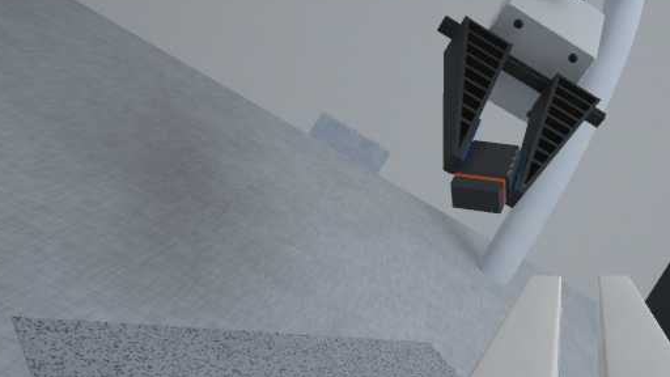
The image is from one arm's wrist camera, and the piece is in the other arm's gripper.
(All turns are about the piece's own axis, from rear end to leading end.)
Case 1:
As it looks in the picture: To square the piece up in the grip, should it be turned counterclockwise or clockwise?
clockwise
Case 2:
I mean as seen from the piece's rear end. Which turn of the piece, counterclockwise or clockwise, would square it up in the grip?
counterclockwise
